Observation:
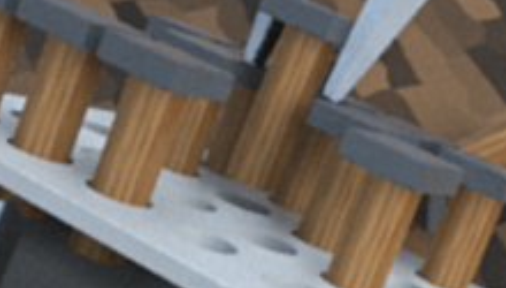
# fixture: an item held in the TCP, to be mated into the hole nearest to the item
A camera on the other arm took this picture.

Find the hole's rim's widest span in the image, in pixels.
61 px
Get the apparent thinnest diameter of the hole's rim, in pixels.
11 px
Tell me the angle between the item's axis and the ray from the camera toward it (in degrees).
80 degrees
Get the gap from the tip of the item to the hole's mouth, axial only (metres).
0.006 m
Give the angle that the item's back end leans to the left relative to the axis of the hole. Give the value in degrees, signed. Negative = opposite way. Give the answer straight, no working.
-1
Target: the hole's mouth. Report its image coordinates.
[243, 203]
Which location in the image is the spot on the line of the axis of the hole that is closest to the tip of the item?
[252, 181]
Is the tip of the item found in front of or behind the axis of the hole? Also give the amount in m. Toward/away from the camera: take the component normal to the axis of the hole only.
Can't tell exactly from this view: probably between 0.010 m in front and 0.004 m behind. I'd look again from closer, or from another side.
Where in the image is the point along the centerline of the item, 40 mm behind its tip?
[308, 40]
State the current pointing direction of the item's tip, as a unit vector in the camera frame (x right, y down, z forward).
[-0.39, 0.91, 0.15]
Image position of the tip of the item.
[251, 182]
